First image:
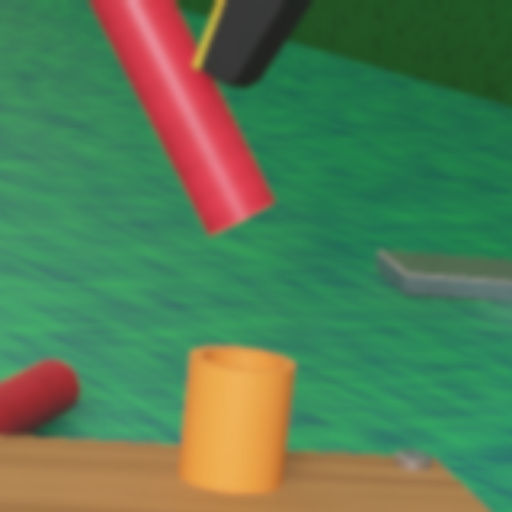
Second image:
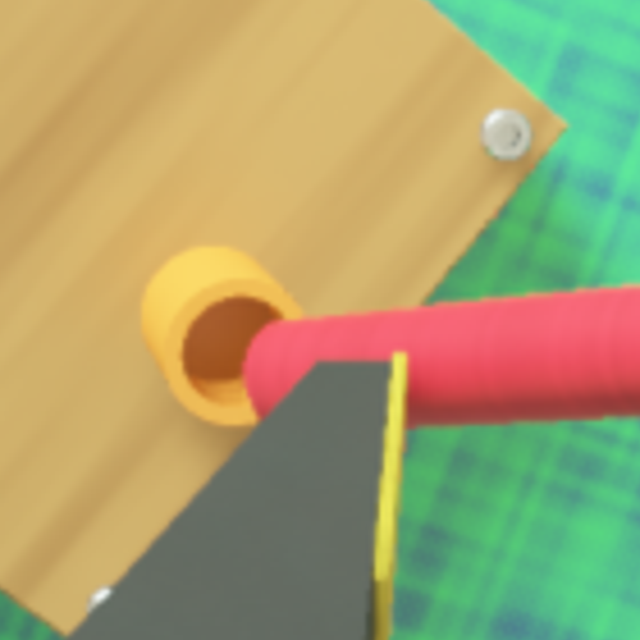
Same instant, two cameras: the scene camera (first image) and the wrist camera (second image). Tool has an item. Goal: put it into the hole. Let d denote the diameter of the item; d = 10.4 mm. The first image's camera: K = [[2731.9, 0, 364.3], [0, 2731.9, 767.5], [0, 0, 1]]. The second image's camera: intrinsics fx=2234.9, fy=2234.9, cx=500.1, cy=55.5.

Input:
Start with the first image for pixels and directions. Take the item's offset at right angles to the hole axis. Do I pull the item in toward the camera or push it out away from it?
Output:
Push it out away from the camera, 1.1 mm.

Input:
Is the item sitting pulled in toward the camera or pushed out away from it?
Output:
Pulled in toward the camera, 1.1 mm.

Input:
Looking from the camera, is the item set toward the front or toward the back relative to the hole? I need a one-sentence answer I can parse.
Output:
It is set toward the front.

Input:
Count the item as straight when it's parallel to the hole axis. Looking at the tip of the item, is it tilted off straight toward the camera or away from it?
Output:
Toward

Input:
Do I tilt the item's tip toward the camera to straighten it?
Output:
No.

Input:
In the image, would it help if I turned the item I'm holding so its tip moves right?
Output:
No

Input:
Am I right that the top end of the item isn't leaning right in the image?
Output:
Yes

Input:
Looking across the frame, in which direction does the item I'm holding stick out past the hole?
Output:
To the left.

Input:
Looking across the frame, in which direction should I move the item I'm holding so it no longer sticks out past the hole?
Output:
To the right.
